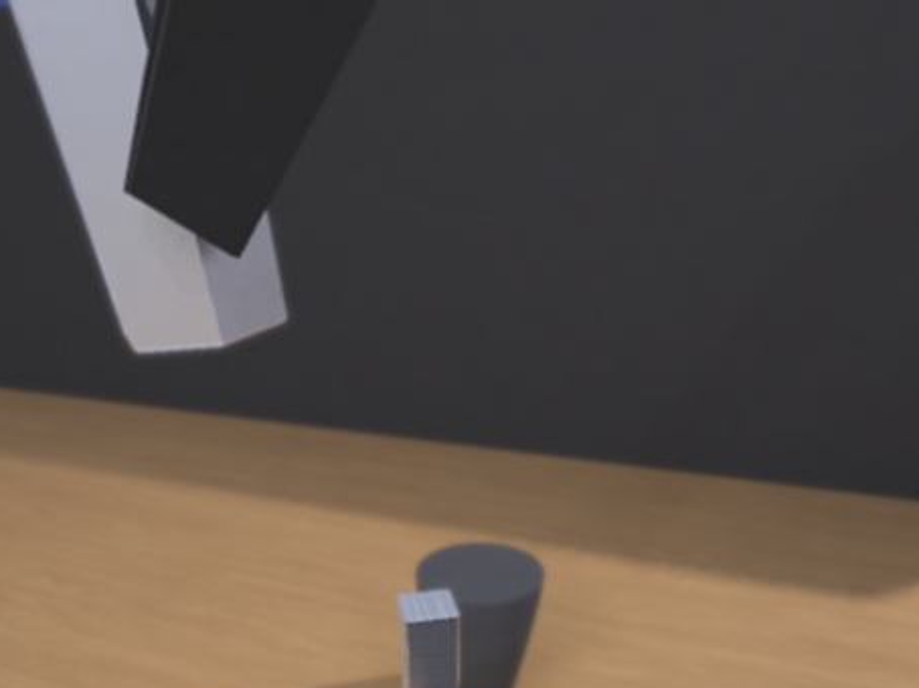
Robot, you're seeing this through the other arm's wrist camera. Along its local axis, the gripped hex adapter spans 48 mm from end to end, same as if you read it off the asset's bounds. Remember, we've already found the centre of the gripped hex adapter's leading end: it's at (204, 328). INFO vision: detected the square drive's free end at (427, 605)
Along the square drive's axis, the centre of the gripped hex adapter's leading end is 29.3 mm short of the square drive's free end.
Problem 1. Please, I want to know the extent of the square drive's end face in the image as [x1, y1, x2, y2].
[396, 588, 460, 623]

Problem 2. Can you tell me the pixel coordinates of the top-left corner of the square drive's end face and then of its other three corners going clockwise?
(396, 595), (448, 588), (460, 616), (404, 623)

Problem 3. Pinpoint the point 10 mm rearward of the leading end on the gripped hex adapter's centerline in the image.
(164, 178)

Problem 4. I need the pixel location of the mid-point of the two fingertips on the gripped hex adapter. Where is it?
(164, 221)

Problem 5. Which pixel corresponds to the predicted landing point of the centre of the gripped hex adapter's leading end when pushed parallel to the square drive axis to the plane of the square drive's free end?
(267, 622)

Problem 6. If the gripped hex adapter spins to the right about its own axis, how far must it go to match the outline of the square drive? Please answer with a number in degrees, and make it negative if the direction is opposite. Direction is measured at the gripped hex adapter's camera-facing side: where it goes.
-15

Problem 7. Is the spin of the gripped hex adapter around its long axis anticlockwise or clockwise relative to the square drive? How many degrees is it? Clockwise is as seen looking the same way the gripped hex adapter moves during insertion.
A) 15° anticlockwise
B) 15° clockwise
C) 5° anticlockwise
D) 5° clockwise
A

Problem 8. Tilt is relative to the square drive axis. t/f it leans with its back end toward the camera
true

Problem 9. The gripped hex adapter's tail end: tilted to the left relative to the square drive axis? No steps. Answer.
yes

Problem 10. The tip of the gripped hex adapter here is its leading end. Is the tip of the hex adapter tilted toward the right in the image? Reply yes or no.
yes

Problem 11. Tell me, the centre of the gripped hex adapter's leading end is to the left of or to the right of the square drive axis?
left

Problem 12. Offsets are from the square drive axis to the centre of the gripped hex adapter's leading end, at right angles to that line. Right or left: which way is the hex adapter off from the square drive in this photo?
It's off to the left.
